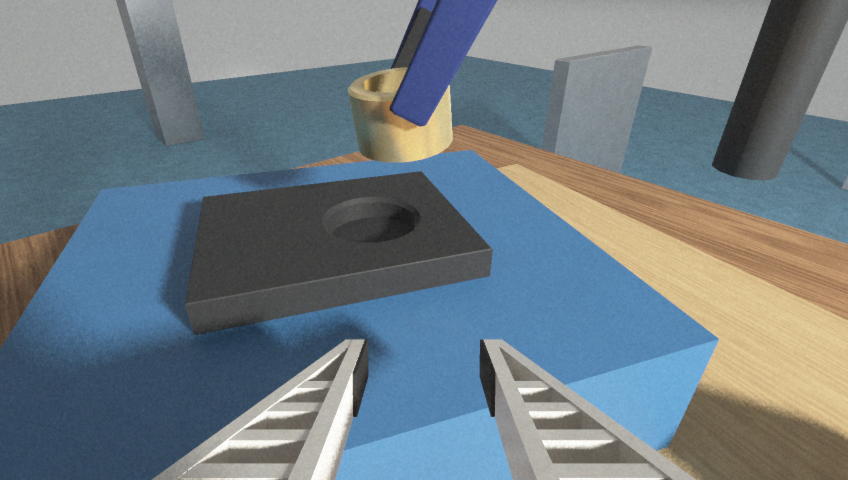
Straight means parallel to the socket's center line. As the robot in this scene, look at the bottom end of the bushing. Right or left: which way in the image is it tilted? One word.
right
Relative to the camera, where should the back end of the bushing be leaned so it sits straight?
Away from the camera
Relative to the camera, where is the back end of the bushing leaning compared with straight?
Toward the camera
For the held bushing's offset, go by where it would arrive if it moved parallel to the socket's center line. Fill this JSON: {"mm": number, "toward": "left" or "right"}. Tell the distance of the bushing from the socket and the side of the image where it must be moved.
{"mm": 15.0, "toward": "left"}
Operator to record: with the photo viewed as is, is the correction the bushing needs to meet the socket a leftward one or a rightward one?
Leftward
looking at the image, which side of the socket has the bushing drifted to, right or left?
right
